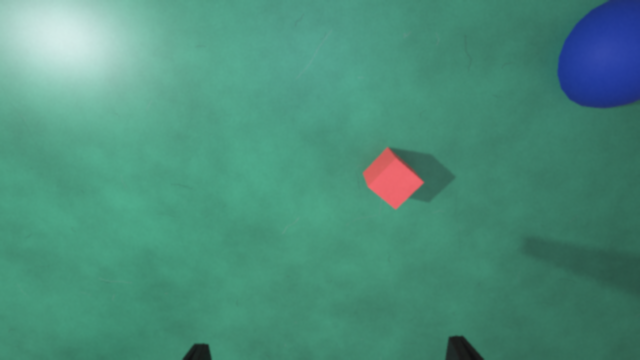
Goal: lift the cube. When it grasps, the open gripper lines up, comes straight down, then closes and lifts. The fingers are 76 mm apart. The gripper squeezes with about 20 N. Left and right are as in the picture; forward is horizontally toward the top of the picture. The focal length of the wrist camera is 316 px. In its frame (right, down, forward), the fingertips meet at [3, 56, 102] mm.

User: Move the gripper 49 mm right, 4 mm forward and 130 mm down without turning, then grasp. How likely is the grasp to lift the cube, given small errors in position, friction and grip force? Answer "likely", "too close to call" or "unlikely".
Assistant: likely

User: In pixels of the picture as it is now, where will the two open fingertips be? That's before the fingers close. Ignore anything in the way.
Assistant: [339, 187] and [447, 183]

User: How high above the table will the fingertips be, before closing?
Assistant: 18 mm
